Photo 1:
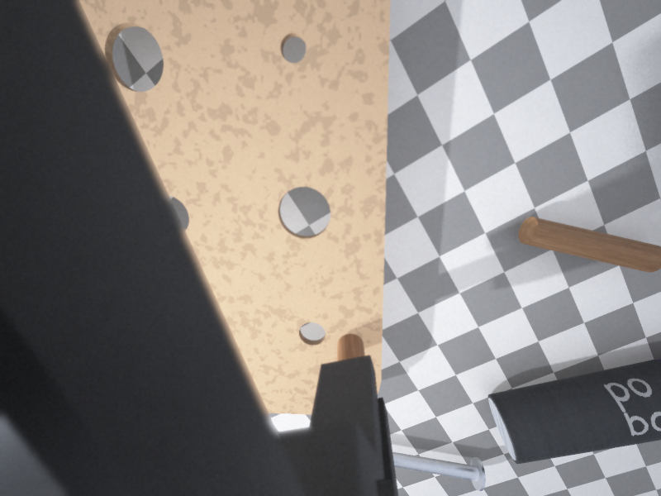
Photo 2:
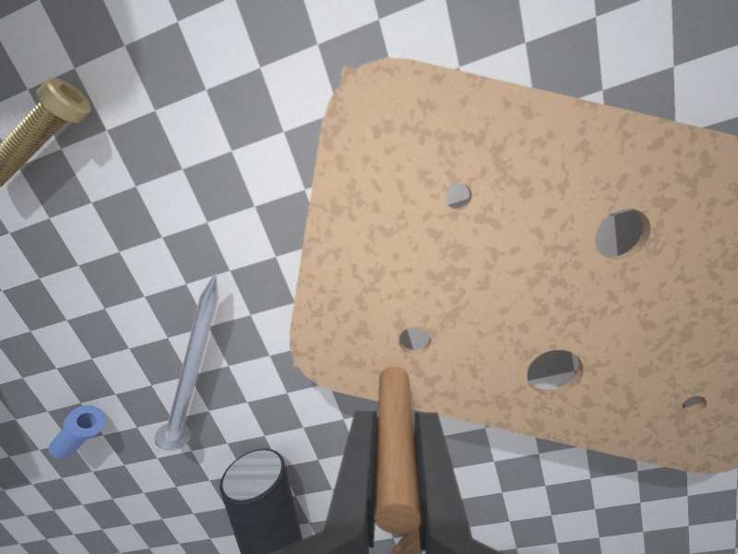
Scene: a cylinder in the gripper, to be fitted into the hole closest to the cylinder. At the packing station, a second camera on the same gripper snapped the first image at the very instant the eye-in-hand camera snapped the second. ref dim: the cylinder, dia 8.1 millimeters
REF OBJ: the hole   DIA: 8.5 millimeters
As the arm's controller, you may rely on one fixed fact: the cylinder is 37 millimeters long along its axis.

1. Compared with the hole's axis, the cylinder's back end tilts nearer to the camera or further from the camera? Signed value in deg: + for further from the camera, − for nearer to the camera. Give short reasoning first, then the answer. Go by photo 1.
If it were straight, the cylinder would be seen about 37° from end-on
It's seen about 36° from end-on
Its back end leans 37 - 36 = 1° nearer to the camera, so its tip points further from the camera
So: -1
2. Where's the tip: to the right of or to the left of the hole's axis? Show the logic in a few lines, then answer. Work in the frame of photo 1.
Tip at [350, 345], hole at [312, 333]
Gap along the axis ≈ 1.6 mm
Pushed straight in, it lands at [350, 341]
Its miss has a component of 38.8 px to the right
Scale that way ≈ 3.19 px/mm
Offset = 38.8 / 3.19 = 12.2 mm
So: Right
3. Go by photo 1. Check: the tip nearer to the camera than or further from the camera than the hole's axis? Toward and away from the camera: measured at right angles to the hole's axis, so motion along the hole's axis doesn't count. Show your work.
Photo 1: tip at [350, 345], hole at [312, 333]
Photo 2: tip at [394, 378], hole at [414, 340]
Let g be the gap along the axis, d the offset away from photo 1's camera, and s the offset to the right in photo 1
s ≈ 12.2 mm
In photo 1 it looks 0.9 mm out along the axis: 0.59 g + 0.8 d - 0.08 s = 0.9
In photo 2 it looks 9.6 mm out along the axis: 0.5 g - 0.4 d + 0.76 s = 9.6
Solving: g = 1.6 mm, d = 1.2 mm
So: Further
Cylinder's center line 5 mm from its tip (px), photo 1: [351, 355]
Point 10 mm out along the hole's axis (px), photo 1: [307, 355]
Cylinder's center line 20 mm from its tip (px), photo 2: [395, 438]
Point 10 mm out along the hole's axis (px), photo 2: [417, 362]
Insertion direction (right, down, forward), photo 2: [0.07, -0.33, 0.94]
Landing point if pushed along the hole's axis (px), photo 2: [394, 375]
